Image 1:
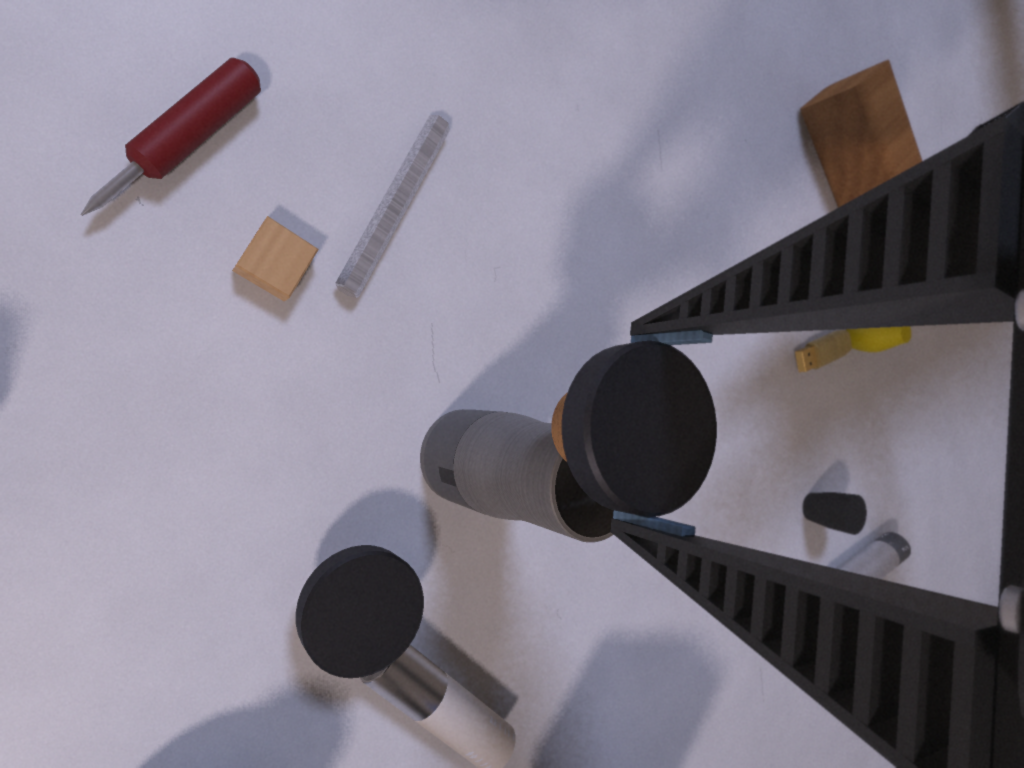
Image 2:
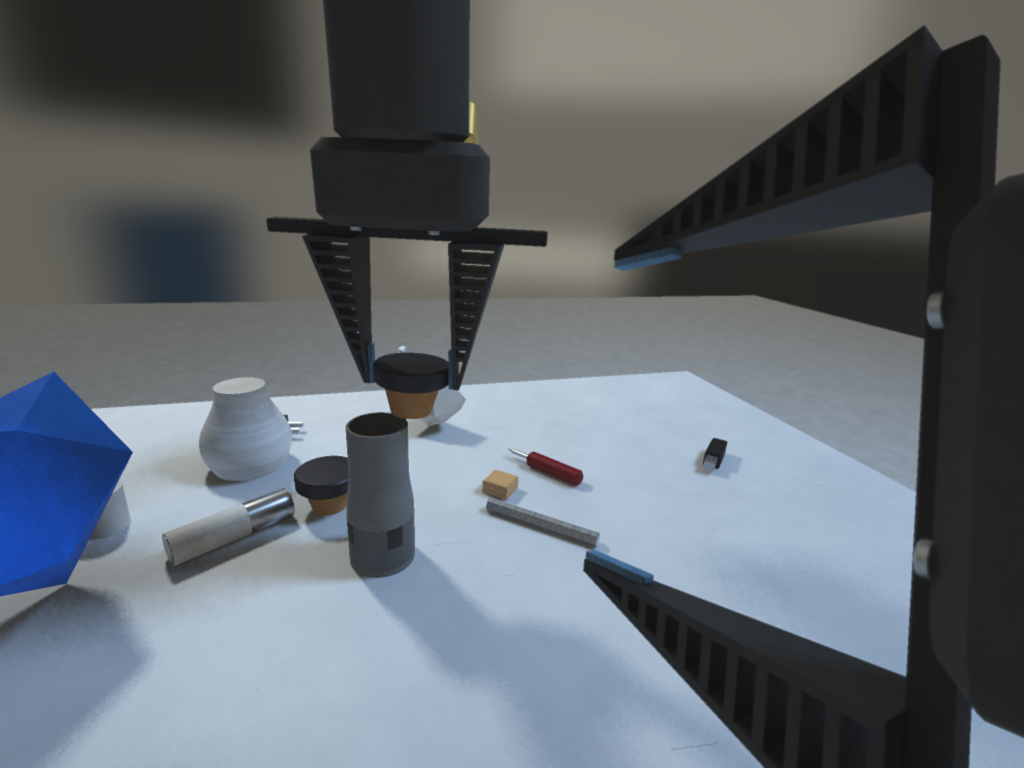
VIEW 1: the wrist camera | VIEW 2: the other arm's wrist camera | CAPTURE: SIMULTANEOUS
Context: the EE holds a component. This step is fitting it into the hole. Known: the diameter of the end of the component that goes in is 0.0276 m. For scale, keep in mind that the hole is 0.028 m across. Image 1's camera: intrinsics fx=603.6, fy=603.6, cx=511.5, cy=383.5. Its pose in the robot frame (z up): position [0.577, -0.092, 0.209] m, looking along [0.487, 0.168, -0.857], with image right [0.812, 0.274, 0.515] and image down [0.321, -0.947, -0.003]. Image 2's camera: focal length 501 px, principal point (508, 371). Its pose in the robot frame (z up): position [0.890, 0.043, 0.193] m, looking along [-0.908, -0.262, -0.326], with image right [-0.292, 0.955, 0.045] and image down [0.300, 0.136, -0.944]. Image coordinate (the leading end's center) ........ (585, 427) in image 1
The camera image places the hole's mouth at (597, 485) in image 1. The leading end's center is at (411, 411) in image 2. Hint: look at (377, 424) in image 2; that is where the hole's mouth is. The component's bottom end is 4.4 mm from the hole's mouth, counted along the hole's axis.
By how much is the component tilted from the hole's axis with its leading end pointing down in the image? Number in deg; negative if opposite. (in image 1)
2.7

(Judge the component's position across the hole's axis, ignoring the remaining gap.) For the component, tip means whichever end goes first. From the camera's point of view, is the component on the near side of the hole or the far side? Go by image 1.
The near side.

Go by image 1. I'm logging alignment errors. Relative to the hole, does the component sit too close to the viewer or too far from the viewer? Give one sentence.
It sits too close to the viewer.

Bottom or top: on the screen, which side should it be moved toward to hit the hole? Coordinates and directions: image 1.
bottom

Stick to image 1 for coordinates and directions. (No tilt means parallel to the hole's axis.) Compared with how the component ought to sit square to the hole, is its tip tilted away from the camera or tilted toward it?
Away from the camera

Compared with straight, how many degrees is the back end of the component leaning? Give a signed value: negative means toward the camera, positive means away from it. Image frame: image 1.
-2.2°
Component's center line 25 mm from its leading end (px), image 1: (652, 427)
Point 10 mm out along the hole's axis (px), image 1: (622, 490)
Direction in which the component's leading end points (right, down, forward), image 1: [-0.49, 0.06, 0.87]
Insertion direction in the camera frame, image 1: [-0.52, 0.00, 0.86]
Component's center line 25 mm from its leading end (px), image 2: (412, 365)
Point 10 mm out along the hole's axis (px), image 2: (376, 406)
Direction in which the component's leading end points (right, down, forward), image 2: [-0.10, 0.95, 0.30]
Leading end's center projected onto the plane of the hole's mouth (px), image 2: (411, 418)
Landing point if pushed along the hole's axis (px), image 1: (575, 426)

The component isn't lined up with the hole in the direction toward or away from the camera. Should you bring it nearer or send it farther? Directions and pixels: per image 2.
Nearer

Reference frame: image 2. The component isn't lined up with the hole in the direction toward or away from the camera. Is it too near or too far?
Too far
